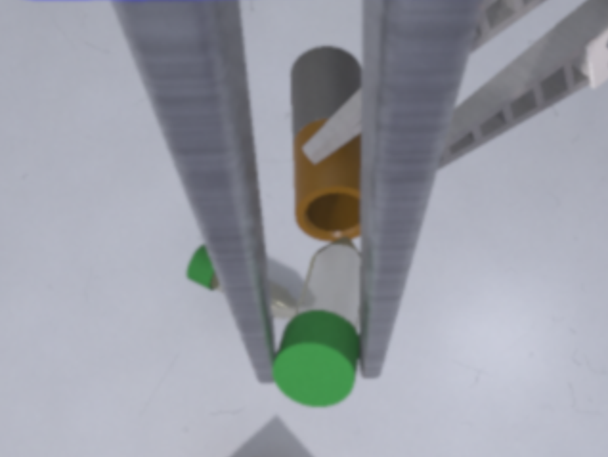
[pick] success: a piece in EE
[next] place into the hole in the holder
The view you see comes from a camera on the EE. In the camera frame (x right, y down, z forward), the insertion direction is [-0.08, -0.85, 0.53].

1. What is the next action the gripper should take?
Swing the piece's tail end 9 degrees to the right and 19 degrees away from the viewer, pivoting on its tip. Shift the piece 2.0 mm to the left and 0.8 mm toward the viewer. Then slide it straight in.

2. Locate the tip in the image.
(345, 242)

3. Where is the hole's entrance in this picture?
(336, 215)

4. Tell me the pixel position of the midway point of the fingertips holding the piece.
(319, 370)

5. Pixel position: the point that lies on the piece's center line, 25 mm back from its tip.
(332, 294)

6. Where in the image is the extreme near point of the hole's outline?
(334, 195)

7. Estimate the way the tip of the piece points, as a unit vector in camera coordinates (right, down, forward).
[0.09, -0.63, 0.77]

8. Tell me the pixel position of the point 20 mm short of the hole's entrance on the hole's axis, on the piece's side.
(339, 273)

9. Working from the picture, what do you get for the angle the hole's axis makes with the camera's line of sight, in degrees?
48

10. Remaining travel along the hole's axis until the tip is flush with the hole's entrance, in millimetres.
9.1 mm

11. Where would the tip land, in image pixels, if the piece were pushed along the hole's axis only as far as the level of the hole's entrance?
(343, 217)

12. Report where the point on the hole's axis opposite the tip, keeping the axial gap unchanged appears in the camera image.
(337, 241)
